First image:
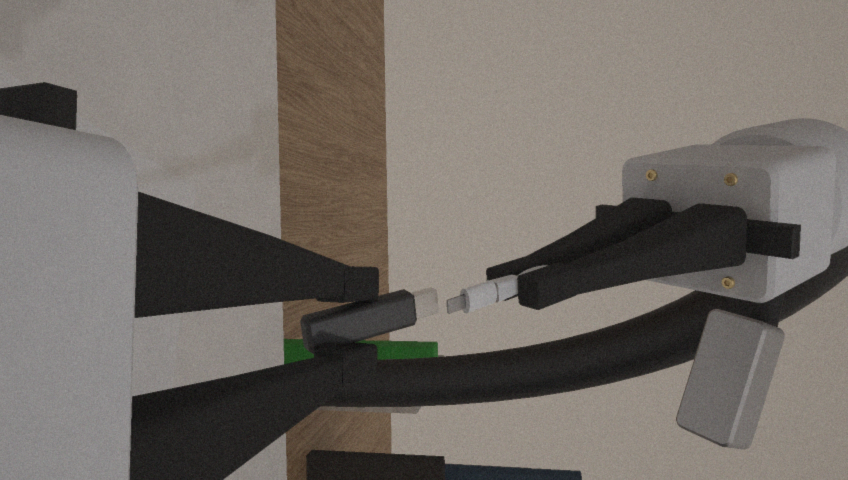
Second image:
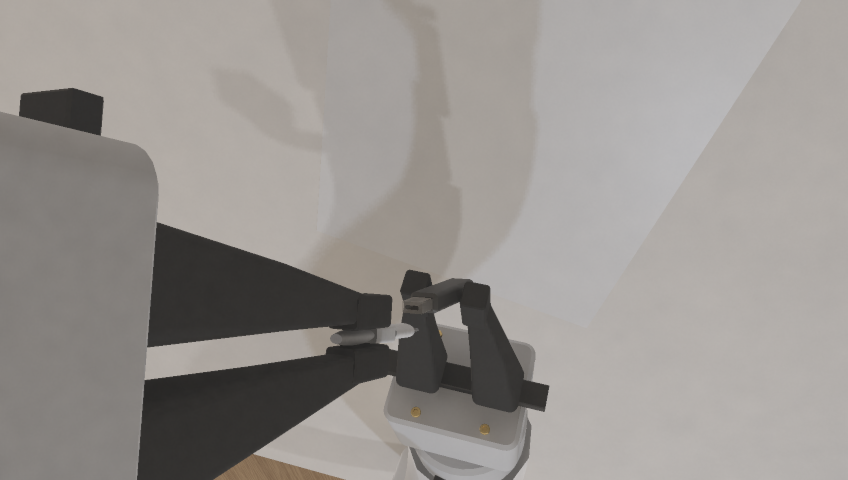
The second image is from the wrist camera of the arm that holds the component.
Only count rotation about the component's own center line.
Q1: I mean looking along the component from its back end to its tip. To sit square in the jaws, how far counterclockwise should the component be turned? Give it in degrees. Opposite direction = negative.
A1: 0.0
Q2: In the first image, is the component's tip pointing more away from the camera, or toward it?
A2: toward
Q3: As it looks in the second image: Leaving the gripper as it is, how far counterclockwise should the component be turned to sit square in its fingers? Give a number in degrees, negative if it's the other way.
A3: 0.0
